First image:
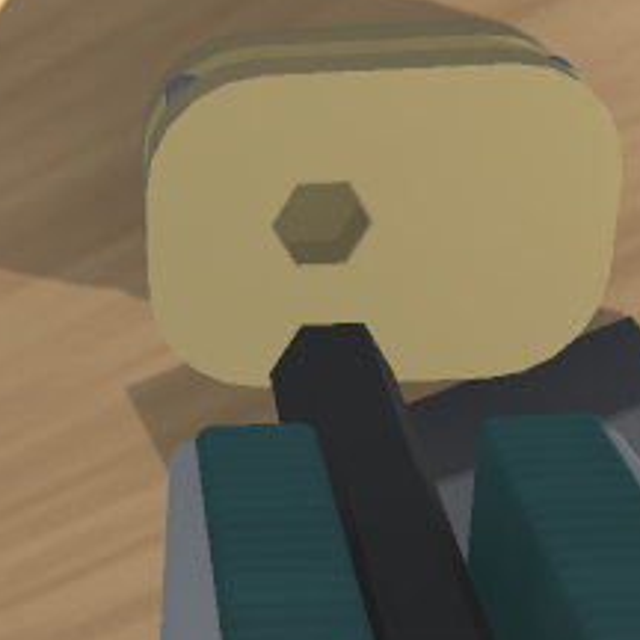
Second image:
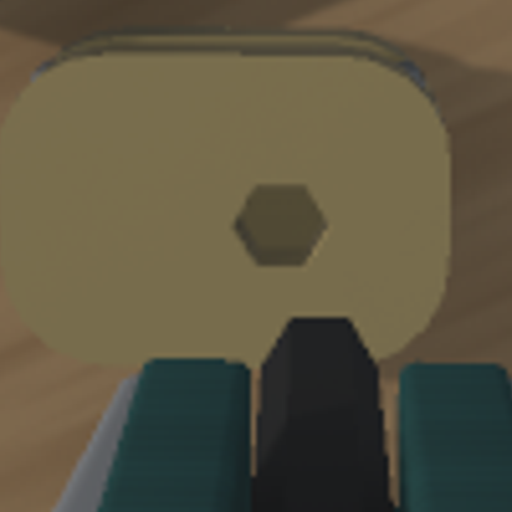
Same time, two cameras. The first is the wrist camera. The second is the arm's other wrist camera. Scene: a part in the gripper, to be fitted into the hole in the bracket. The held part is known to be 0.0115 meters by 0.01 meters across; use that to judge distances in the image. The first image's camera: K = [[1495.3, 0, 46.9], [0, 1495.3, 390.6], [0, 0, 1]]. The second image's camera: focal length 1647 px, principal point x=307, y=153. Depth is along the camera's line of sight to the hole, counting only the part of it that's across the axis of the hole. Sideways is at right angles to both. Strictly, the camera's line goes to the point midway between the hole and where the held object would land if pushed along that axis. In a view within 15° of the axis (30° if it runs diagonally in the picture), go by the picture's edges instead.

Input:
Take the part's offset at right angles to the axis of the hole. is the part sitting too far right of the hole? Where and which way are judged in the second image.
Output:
yes
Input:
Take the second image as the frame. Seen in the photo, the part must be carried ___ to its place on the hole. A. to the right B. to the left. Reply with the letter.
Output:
B
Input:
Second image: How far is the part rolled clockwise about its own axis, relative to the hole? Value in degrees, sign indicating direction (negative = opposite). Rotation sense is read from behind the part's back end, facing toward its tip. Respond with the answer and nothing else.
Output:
0.3
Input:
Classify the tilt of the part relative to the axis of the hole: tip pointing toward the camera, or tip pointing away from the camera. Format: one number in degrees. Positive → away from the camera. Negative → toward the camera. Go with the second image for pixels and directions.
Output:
0.1
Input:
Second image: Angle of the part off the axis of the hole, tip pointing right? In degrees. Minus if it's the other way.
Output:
-0.8
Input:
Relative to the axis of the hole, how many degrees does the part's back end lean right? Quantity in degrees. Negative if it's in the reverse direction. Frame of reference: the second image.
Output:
0.8
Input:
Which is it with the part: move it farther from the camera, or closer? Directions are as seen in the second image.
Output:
Move it closer to the camera, 1.6 mm.
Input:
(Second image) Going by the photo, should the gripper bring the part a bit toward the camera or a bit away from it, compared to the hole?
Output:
A bit toward the camera, 1.6 mm.
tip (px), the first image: x=330, y=371
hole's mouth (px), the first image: x=321, y=225
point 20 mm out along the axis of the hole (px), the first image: x=347, y=291
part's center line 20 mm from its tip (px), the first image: x=362, y=480
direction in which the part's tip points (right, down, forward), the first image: [0.04, -0.46, 0.89]
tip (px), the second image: x=319, y=366
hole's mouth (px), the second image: x=280, y=226
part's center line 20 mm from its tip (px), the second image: x=320, y=449
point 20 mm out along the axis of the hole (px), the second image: x=275, y=276
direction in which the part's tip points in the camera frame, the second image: [0.00, -0.23, 0.97]
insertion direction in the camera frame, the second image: [0.01, -0.23, 0.97]
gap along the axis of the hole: 42.8 mm
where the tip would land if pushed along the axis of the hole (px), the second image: x=321, y=241
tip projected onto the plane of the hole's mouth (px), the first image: x=279, y=212
